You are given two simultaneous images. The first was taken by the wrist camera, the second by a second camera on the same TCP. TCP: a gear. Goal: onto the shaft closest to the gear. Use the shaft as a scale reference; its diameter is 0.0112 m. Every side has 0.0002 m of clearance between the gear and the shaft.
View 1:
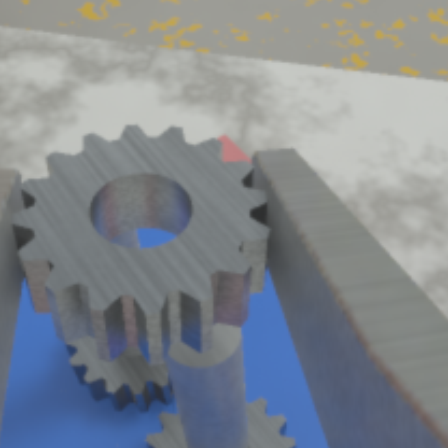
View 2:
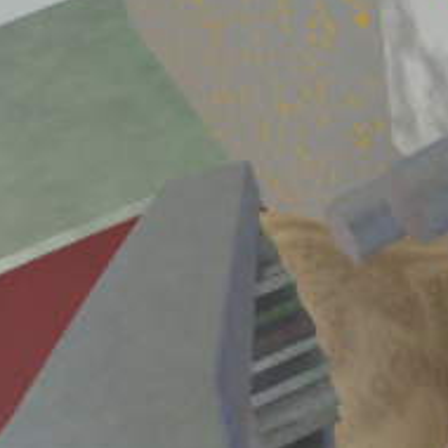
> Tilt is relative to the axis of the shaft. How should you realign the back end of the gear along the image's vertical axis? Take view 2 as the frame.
Tilt it down
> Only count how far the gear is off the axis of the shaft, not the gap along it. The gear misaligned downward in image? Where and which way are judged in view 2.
Yes
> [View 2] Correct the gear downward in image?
No
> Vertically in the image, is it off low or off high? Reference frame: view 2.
Low
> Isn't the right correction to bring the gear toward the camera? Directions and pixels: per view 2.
Yes
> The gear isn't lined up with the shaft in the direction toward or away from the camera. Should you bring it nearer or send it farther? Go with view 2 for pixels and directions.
Nearer
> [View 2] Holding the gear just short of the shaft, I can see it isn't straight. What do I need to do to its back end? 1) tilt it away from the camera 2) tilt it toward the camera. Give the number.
2
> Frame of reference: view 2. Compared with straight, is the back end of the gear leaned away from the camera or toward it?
Away from the camera
